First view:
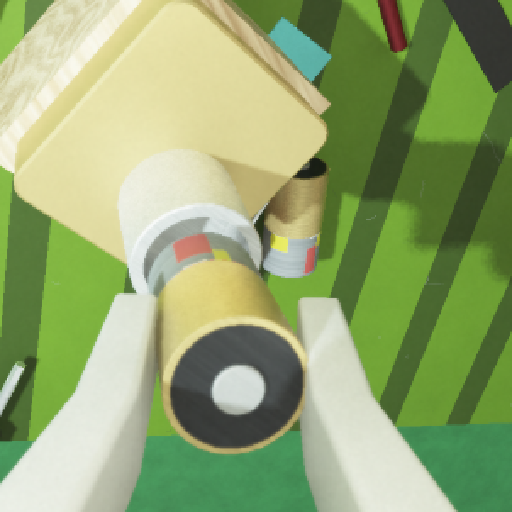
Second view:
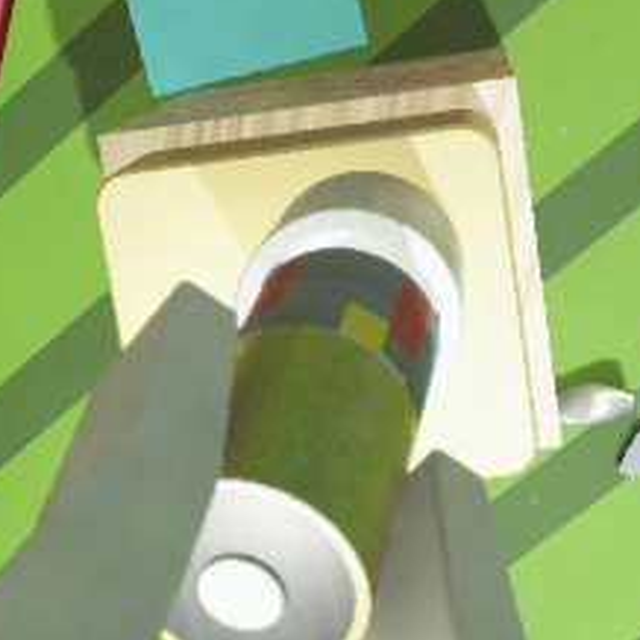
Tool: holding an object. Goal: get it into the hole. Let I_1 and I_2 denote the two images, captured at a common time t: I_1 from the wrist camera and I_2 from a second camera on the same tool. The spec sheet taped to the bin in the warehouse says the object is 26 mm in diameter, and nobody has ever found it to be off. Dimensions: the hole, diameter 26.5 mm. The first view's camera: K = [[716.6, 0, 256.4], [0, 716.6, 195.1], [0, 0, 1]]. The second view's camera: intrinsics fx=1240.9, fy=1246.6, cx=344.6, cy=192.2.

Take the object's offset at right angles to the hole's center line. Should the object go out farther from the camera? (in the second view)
Yes

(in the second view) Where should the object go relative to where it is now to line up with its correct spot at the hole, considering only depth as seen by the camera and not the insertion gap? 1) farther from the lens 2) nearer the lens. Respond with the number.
1

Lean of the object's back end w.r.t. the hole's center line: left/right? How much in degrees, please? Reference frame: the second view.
Left, 1.7°

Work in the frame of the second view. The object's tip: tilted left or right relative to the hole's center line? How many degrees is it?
Right, 1.7°

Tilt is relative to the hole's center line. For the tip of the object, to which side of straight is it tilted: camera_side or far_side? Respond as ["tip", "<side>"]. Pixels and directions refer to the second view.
["tip", "camera_side"]

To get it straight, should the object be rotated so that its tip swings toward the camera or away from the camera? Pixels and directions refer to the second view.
Away from the camera

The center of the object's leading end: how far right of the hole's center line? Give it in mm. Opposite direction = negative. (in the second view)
0.4
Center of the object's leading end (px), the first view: [202, 283]
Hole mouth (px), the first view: [197, 263]
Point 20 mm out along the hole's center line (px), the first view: [214, 314]
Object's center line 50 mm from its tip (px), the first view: [238, 387]
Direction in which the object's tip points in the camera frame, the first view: [-0.19, -0.24, 0.95]
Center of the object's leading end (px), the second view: [346, 330]
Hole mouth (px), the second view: [346, 321]
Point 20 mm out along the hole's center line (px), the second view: [331, 367]
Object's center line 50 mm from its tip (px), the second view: [243, 586]
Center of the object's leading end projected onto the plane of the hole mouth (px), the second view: [351, 315]
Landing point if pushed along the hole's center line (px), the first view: [197, 267]
